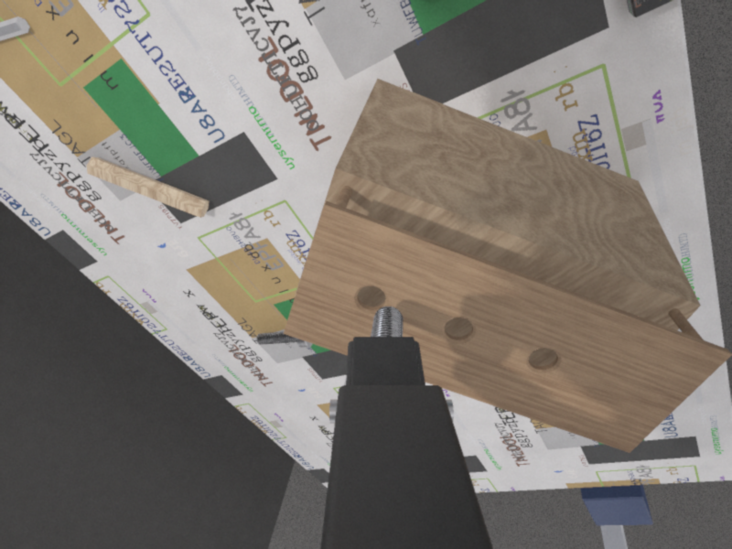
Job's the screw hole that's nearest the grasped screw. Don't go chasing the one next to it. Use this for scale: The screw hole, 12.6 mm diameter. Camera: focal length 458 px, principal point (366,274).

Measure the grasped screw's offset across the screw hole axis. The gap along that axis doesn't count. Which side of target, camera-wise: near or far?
Near.
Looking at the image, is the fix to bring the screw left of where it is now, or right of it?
The fix is to bring it left.
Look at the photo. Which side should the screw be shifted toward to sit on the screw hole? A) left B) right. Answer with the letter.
A
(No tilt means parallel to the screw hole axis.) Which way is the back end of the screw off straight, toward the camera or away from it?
Toward the camera, by 10°.
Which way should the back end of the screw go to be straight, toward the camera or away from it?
Away from the camera, by 10°.
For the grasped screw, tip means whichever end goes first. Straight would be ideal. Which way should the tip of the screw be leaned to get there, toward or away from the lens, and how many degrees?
Toward the lens, 10°
